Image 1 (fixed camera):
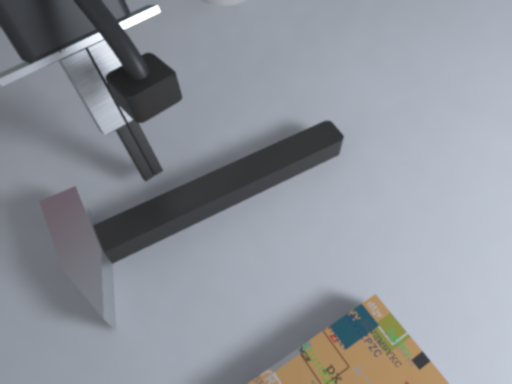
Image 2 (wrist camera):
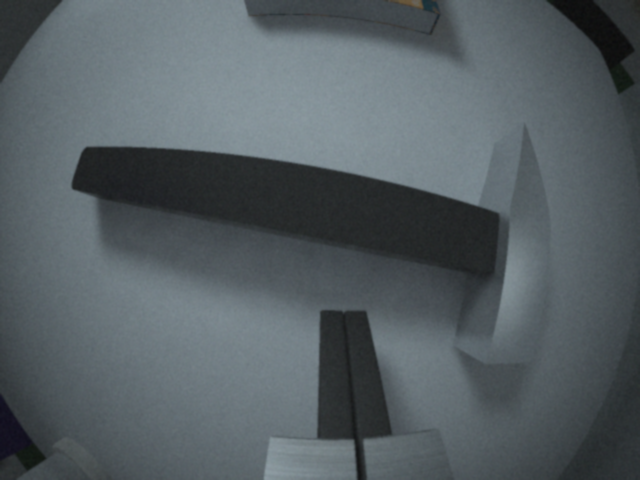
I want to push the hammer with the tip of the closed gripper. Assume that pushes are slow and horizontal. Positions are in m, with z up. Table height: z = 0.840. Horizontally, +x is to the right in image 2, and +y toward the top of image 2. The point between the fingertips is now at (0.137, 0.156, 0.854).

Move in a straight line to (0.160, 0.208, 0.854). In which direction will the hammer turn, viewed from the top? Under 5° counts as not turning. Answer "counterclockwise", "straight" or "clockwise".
clockwise
